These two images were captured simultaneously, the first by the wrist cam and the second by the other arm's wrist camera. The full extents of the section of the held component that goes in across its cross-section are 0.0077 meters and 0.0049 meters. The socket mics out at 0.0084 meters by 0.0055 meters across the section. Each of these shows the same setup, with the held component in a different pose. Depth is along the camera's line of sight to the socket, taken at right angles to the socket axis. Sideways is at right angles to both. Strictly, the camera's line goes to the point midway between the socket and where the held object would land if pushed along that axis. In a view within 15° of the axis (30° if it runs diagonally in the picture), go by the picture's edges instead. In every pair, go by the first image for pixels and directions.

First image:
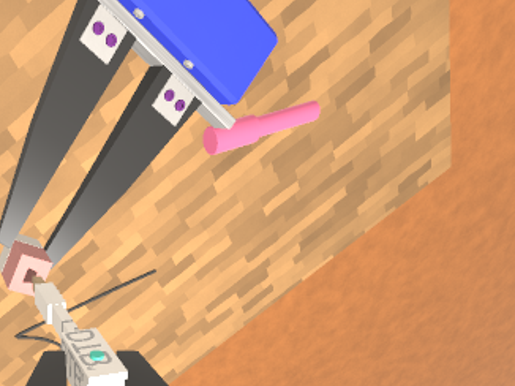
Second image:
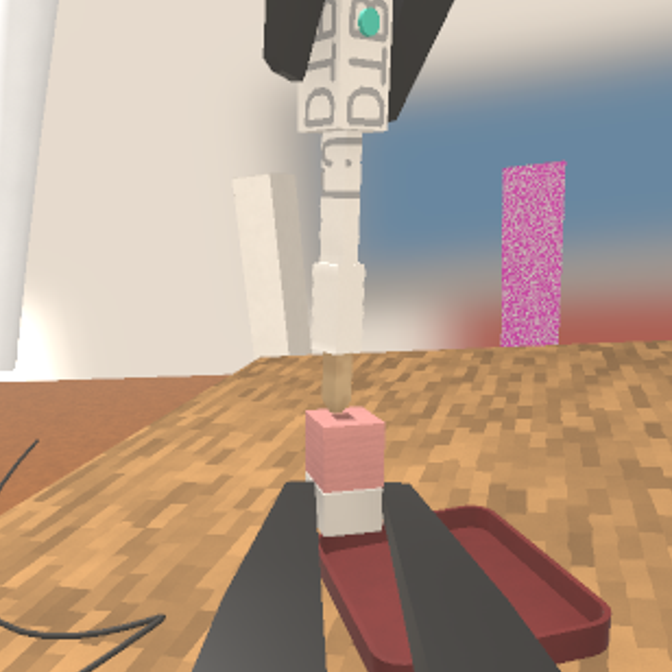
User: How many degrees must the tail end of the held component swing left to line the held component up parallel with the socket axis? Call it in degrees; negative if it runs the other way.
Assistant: 2
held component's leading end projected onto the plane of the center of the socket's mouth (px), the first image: [34, 278]

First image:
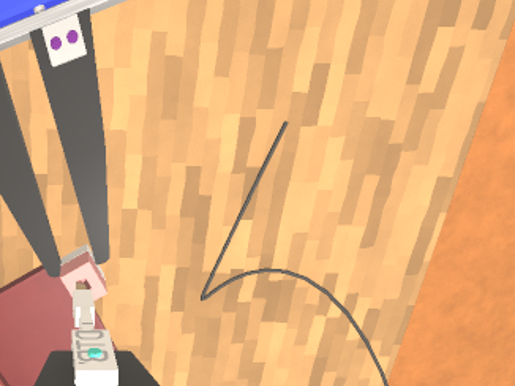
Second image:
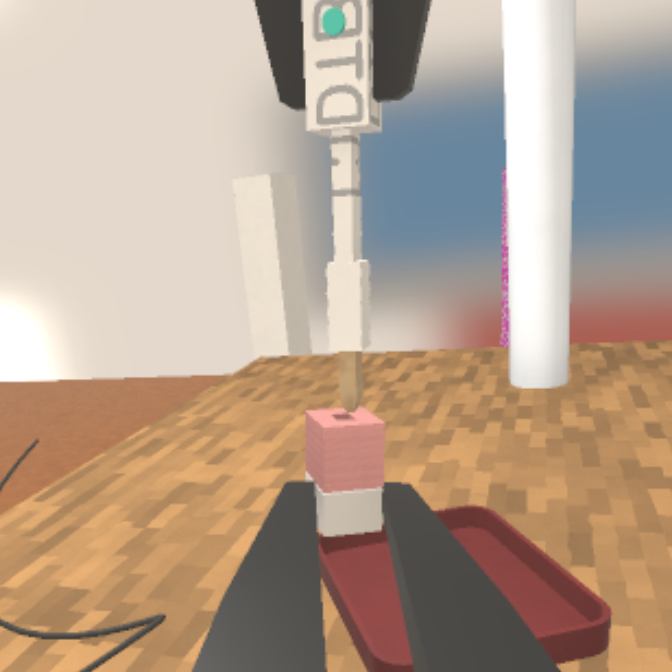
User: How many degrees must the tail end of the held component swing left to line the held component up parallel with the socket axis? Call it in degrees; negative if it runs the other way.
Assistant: 2
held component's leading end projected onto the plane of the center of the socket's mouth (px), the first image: [80, 286]

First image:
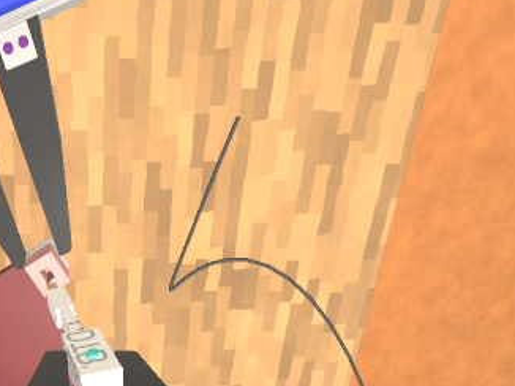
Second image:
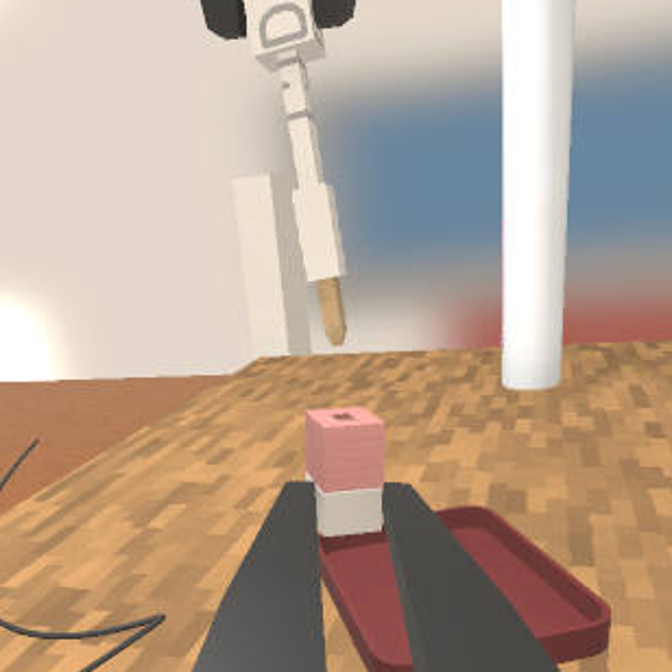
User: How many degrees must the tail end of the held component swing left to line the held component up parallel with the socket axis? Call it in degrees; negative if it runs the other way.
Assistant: 10
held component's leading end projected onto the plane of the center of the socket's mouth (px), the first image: [49, 273]

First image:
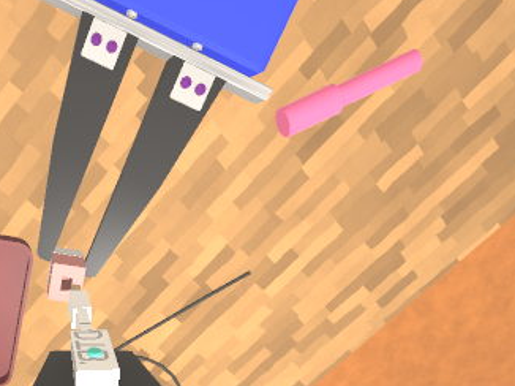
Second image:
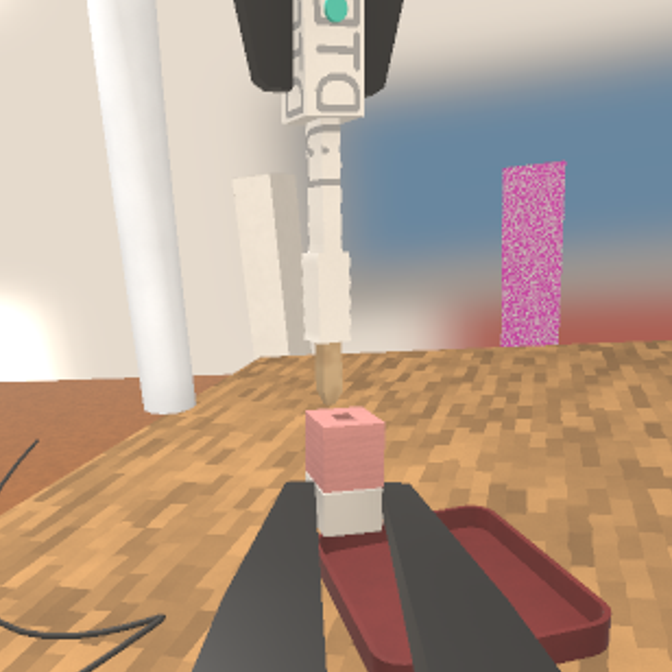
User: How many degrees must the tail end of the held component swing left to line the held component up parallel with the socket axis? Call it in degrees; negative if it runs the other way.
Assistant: 1
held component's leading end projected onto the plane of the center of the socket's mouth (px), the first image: [74, 285]
